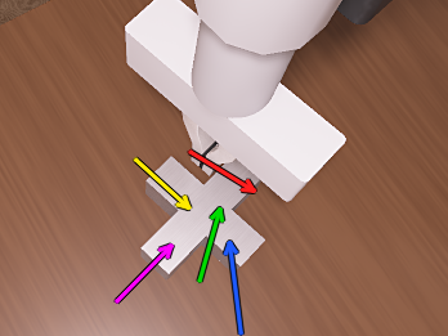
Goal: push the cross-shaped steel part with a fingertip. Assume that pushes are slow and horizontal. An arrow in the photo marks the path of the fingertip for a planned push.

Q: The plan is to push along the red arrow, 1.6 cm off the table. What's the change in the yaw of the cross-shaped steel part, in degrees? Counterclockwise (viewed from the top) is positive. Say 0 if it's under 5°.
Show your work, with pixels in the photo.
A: The push goes from (190, 151) to (253, 190).
In the photo, it goes mostly right.
The center of mass is at (202, 215).
The push's line passes above the center of mass.
Pushing right, above the center of mass, turns it clockwise.
Answer: -37
